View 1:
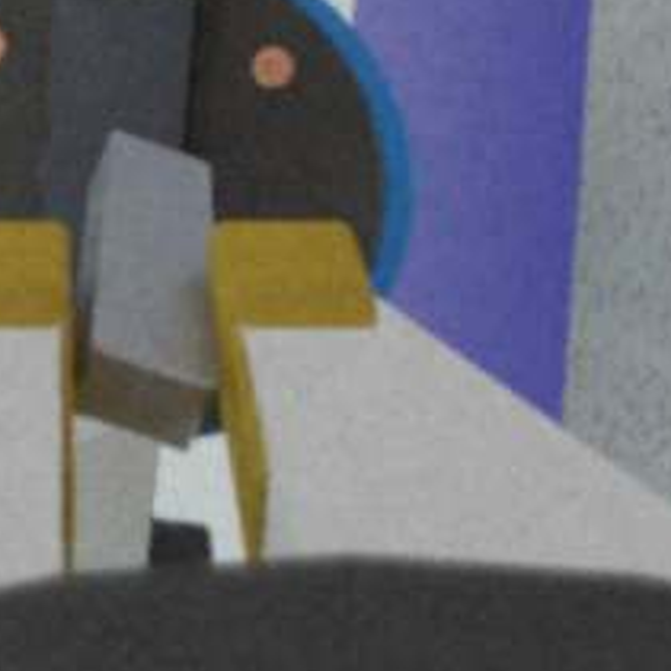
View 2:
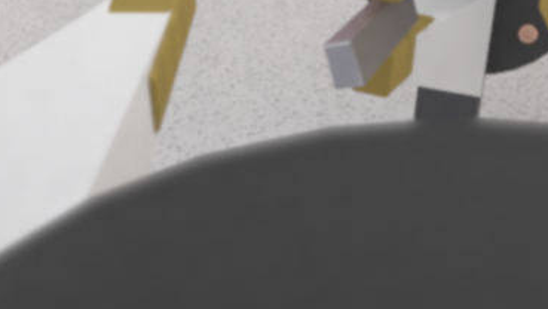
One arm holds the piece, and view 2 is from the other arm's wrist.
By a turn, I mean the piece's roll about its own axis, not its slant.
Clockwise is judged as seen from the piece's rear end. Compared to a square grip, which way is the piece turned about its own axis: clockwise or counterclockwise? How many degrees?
20° clockwise
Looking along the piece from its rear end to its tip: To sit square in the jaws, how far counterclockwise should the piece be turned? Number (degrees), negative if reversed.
+20
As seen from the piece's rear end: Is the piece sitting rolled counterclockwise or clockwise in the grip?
Clockwise
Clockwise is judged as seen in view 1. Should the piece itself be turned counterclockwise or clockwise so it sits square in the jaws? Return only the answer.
Counterclockwise
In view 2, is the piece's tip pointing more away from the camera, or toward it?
Toward
